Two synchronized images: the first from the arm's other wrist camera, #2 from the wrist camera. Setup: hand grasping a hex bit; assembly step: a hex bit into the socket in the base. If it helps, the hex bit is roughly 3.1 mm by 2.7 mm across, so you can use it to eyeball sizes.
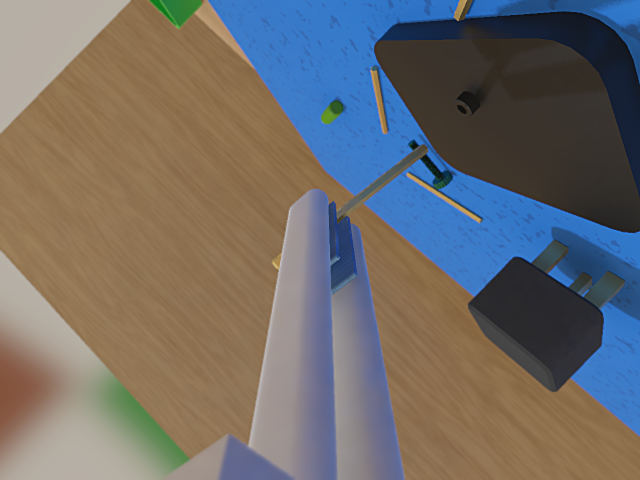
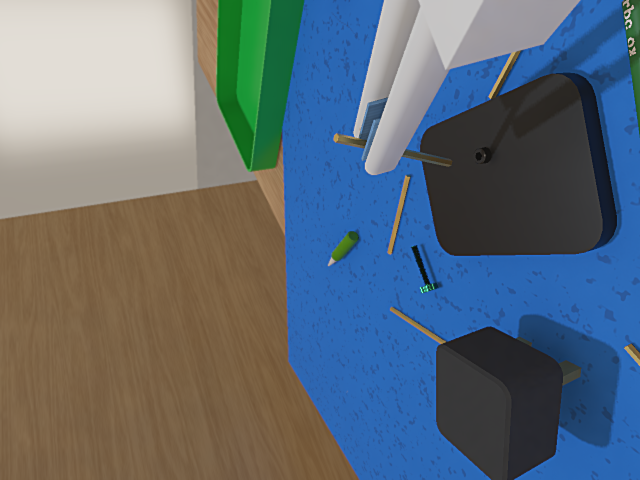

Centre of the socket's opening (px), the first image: [461, 109]
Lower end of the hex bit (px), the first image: [425, 147]
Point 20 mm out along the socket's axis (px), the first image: [412, 159]
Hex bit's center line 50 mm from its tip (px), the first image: [290, 253]
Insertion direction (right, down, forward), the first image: [0.70, -0.72, 0.00]
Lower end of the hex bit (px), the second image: [449, 163]
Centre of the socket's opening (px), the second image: [478, 156]
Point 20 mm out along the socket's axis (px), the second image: [440, 162]
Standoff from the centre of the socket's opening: 14.9 mm
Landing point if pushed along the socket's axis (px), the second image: [477, 158]
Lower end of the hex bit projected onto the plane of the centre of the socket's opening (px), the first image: [461, 110]
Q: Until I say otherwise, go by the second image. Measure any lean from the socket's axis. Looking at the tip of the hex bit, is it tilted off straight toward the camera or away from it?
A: Away
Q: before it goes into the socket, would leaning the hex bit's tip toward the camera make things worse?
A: no
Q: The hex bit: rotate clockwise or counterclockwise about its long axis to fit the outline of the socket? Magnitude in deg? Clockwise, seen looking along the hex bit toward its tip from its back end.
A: Unclear from this view: probably between 19° clockwise and 11° counterclockwise. I'd look again from closer, or from another side.
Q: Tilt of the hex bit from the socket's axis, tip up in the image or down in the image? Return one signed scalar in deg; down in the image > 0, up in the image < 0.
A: 15
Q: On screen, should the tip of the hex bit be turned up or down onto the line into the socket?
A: up
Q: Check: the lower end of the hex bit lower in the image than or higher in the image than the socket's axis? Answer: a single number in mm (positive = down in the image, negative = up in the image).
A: 0.7
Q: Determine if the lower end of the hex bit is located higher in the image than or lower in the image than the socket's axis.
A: Lower
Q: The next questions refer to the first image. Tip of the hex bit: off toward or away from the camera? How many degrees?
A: Away, 16°
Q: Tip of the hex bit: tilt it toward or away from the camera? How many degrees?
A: Toward, 16°
